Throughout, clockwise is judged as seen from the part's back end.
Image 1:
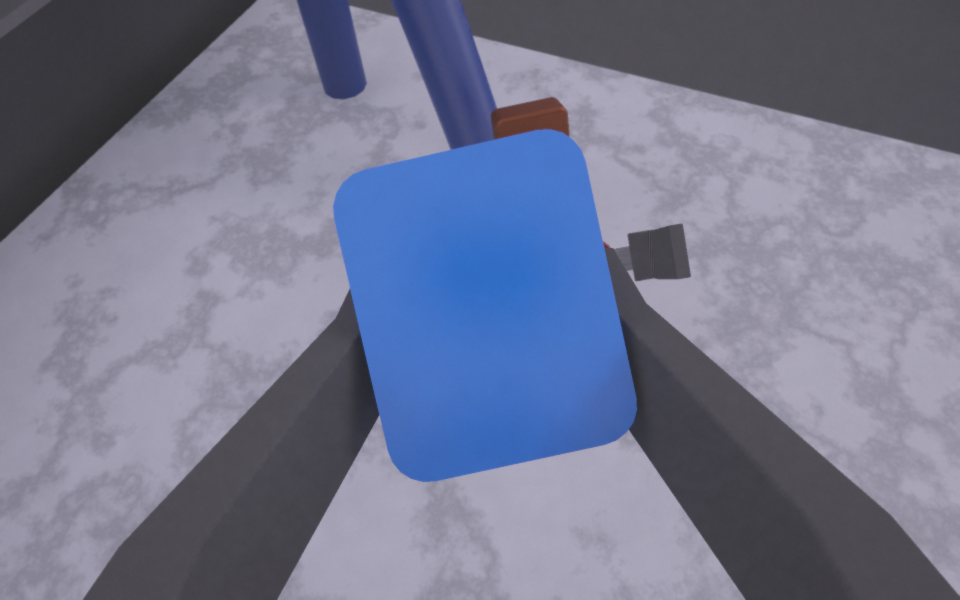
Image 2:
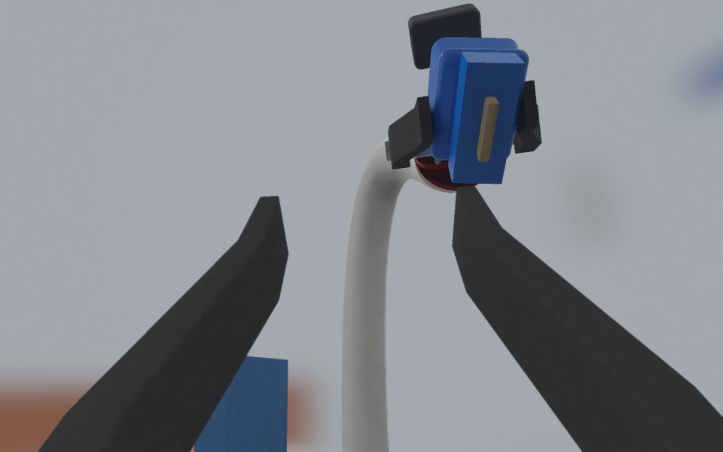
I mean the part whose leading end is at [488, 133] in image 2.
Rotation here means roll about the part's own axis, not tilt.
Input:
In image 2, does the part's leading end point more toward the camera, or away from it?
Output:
toward
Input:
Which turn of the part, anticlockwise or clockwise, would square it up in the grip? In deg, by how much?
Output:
clockwise, 10 degrees
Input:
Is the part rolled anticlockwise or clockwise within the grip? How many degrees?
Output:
anticlockwise, 10 degrees
